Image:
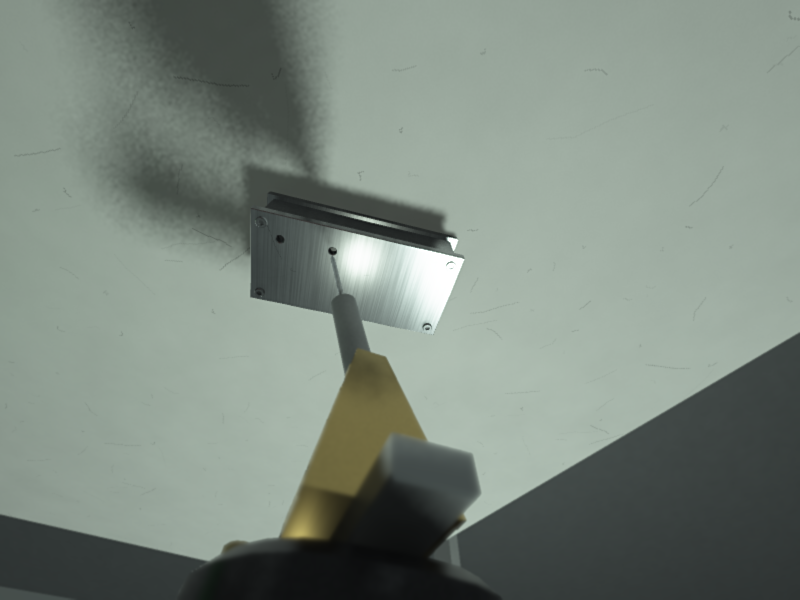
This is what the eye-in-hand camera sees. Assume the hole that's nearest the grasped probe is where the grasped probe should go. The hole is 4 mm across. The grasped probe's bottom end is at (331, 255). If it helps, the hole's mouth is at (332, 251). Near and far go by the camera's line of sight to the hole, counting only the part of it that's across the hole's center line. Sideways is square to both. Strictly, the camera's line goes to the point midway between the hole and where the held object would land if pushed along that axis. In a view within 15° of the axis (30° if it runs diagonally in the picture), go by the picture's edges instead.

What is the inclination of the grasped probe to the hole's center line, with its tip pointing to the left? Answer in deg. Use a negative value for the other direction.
18
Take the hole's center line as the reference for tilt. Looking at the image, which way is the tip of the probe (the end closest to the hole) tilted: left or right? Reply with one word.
left
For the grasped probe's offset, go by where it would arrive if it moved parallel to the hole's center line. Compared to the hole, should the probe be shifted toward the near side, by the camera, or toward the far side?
Toward the far side, 1 mm.
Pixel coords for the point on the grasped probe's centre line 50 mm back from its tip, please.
(349, 326)
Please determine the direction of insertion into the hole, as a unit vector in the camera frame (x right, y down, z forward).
[0.02, -0.56, 0.83]
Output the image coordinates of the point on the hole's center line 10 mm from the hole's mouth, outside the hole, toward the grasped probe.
(329, 260)
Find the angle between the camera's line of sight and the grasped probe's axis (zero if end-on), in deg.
33°
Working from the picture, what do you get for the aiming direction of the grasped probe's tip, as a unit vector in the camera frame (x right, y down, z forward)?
[-0.26, -0.65, 0.72]
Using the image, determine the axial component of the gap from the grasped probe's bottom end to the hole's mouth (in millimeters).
6 mm
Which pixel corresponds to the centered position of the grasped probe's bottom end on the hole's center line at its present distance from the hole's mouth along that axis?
(330, 256)
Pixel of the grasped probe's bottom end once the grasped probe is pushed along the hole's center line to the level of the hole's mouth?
(333, 250)
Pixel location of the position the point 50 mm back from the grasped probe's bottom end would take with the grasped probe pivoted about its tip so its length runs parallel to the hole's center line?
(308, 315)
